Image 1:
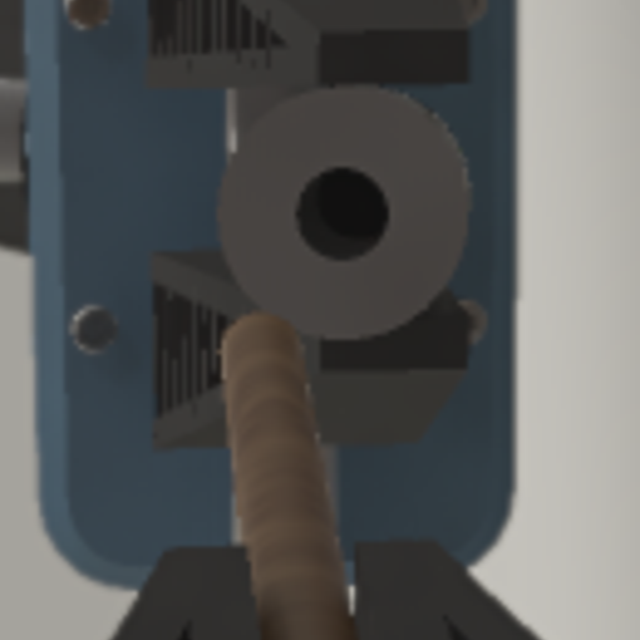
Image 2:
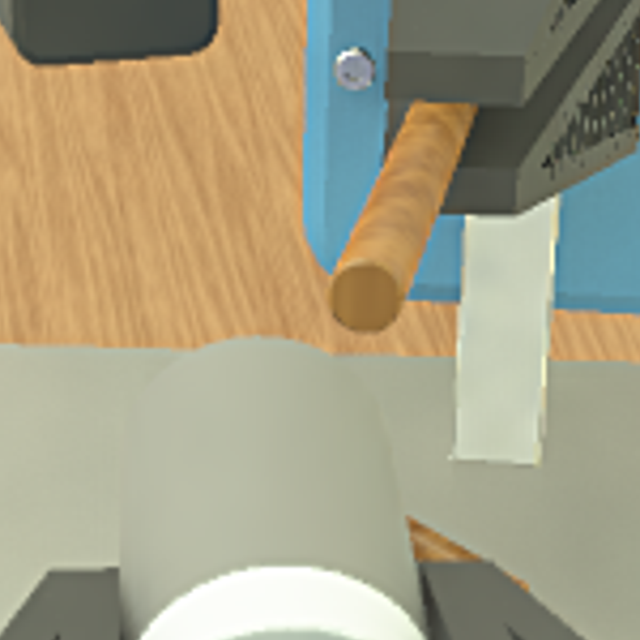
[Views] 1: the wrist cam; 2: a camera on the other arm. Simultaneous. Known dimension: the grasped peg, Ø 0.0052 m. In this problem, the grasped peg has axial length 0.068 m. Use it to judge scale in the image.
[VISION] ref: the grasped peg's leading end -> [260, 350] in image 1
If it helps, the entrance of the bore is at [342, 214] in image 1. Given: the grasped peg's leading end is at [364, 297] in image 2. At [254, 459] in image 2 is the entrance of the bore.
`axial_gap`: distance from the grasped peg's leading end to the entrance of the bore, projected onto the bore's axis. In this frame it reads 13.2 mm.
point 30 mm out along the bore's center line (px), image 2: [234, 257]
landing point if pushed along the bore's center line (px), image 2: [384, 391]
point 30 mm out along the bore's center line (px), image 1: [317, 239]
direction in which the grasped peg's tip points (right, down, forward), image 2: [-0.21, 0.44, -0.87]
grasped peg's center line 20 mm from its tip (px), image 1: [277, 462]
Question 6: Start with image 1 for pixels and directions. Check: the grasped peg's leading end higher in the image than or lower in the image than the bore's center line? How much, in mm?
8 mm lower
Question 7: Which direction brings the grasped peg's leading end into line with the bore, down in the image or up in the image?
up
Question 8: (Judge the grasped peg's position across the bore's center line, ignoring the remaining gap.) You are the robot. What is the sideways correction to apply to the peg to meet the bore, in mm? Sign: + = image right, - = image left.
+4 mm
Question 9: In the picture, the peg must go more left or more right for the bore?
More right
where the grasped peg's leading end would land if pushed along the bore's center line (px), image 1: [275, 331]
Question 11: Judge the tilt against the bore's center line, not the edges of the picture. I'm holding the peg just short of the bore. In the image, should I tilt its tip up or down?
Down
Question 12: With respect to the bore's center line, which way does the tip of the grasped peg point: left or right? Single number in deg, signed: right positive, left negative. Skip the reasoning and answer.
-7
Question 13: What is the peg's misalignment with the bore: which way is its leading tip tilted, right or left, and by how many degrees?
Left, 7 degrees
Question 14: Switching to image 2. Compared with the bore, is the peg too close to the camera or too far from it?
Too close
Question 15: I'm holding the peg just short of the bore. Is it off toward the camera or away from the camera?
It's off toward the camera.
